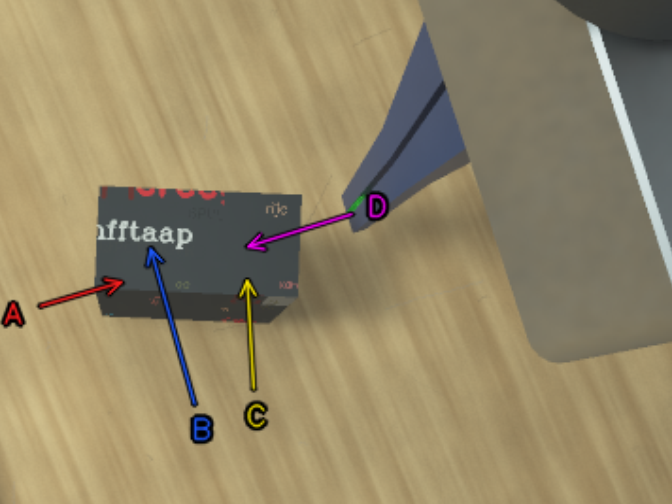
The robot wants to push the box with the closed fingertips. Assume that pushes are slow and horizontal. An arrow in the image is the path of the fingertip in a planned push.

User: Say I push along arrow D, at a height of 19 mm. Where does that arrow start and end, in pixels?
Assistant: From (352, 214) to (248, 246)

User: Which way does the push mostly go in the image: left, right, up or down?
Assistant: left

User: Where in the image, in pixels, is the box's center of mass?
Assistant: (192, 261)

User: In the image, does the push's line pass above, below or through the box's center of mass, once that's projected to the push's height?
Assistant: Through it

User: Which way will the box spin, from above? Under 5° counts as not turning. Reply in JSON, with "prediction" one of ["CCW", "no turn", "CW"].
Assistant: {"prediction": "no turn"}
